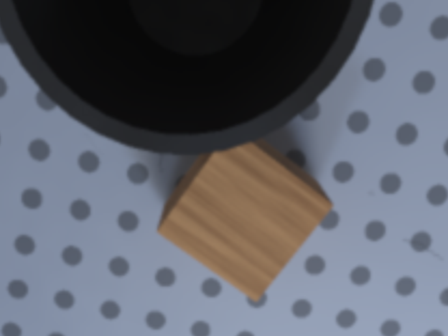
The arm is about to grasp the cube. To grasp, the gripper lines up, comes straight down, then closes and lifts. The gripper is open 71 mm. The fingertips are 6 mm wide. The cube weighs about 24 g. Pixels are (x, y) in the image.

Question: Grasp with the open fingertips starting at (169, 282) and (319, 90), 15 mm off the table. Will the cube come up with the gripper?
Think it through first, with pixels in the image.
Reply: Way in: clear.
The fingers overlap it by 19 mm from their tips.
Width at the pads: 33 mm
Once gripped, the pads press on it head-on.
Weight: about 24 g
Center of mass: (242, 204), 3 mm horizontally from the middle of where it's gripped
The pads can hold that.
Answer: Yes
